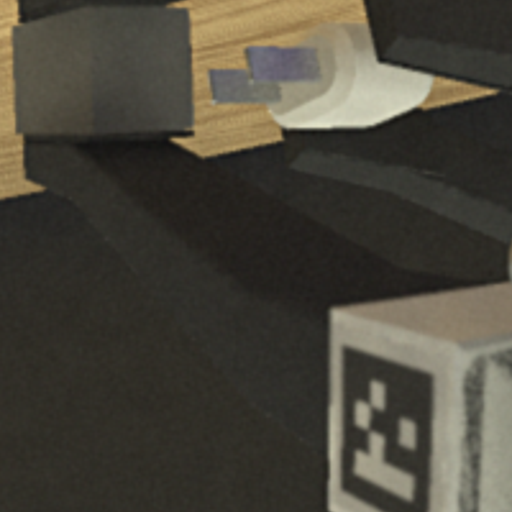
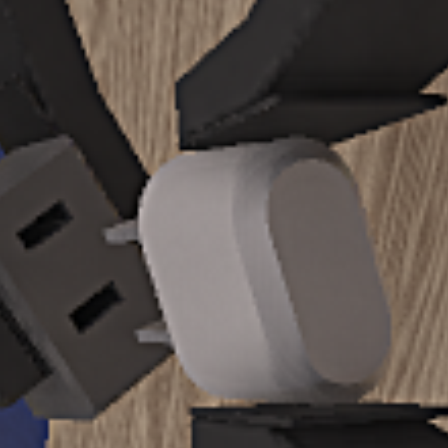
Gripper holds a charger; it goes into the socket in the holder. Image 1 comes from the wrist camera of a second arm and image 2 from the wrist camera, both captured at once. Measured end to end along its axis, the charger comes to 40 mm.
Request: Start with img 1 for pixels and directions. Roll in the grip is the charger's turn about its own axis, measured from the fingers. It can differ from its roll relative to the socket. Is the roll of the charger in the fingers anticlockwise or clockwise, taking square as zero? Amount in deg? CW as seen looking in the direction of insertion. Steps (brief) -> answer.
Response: Across its tip, its midline runs from (224, 59) to (230, 93)
Square in the fingers, that would run from (222, 61) to (233, 90)
So it's rolled about 18° anticlockwise
Answer: anticlockwise, 18°
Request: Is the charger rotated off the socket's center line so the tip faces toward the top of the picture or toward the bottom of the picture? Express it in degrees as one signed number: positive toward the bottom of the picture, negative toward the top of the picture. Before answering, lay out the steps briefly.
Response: Tip at (227, 75)
30 mm back along its center line: (356, 76)
If it were straight, that would be at (358, 73)
The difference has a component of 3.1 px toward the bottom of the picture
At about 5.22 px/mm, that's 3.1 / 5.22 = 0.6 mm
Its tail end leans asin(0.6 / 30) = 1° that way, so its tip points toward the top of the picture
Answer: -1
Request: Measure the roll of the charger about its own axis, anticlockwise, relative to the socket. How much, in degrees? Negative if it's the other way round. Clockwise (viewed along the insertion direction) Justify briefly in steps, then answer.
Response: Across its tip, its midline runs from (224, 59) to (230, 93)
Matched to the socket, that would run from (227, 58) to (228, 93)
So it's rolled about 15° clockwise
Answer: -15
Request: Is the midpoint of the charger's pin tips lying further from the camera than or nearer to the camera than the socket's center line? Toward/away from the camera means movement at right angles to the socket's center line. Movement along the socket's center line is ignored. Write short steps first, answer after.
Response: Img 1: tip at (227, 75), socket at (153, 77)
Img 2: tip at (141, 277), socket at (70, 267)
Let g be the gap along the axis, d the offset away from img 1's camera, and s the offset downward in img 1
s ≈ 0.1 mm
In img 1 it looks 13.2 mm out along the axis: 0.88 g - 0.48 d = 13.2
In img 2 it looks 2.2 mm across the axis (down is positive): 0.86 d + 0.52 s = 2.2
Solving: g = 16.4 mm, d = 2.5 mm
Answer: further
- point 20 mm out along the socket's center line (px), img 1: (252, 75)
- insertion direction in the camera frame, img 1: [-0.93, 0.03, -0.37]
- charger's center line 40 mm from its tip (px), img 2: (330, 272)
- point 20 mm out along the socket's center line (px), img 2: (145, 259)
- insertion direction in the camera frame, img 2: [-0.51, 0.02, 0.86]
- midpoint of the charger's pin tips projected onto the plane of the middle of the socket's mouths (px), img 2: (81, 283)
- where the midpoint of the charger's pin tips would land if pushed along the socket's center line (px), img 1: (146, 77)
